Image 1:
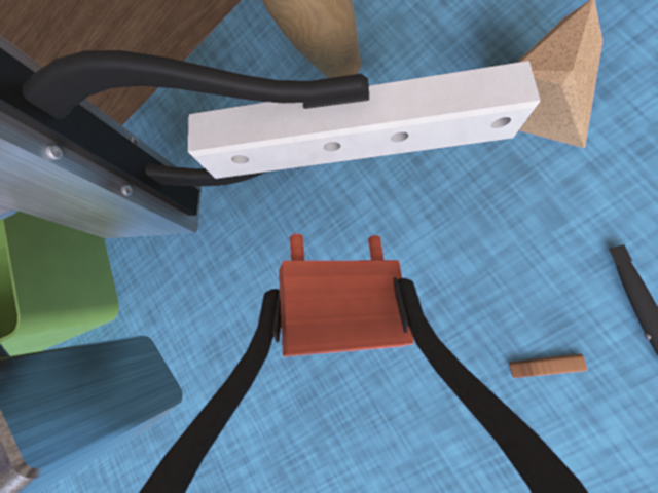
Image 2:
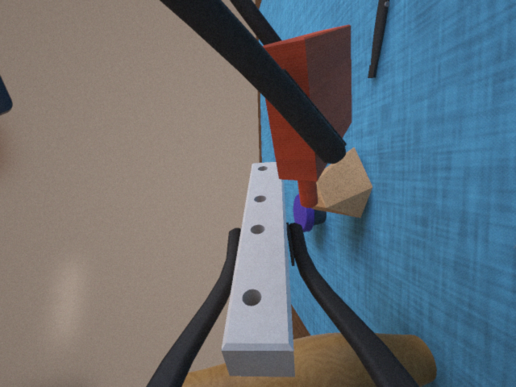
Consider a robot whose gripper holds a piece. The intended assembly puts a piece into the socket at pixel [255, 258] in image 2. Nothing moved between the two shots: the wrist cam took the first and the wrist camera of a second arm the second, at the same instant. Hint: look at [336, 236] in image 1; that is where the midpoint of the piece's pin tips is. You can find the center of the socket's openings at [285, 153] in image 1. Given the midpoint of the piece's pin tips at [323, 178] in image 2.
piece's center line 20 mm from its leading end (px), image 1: [341, 284]
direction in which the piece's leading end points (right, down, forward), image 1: [-0.10, -0.93, 0.34]
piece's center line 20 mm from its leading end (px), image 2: [319, 122]
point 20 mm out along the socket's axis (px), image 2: [248, 215]
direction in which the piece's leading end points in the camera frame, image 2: [0.19, 0.85, 0.50]
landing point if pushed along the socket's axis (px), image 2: [321, 231]
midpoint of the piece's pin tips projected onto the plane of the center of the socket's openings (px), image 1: [331, 180]

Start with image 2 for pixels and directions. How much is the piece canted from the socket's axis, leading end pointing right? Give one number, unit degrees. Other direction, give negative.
5

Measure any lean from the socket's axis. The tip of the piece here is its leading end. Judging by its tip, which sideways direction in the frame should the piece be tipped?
Left

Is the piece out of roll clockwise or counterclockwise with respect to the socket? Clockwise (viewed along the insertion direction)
clockwise

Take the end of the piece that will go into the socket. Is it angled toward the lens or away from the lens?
Toward the lens

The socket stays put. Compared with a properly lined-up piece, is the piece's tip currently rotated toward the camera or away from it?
The tip is rotated 2° toward the camera.

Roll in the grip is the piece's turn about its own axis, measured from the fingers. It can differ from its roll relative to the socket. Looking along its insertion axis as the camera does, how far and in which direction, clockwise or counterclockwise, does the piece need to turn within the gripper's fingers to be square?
It needs to turn 21° counterclockwise in the fingers.

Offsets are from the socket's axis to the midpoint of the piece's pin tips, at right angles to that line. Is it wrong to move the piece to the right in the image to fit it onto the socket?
Yes

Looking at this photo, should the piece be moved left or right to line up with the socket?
It should be moved left.

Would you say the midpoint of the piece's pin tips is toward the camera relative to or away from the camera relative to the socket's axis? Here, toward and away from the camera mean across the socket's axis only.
away

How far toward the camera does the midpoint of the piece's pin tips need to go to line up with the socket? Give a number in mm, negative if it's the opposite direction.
13.6
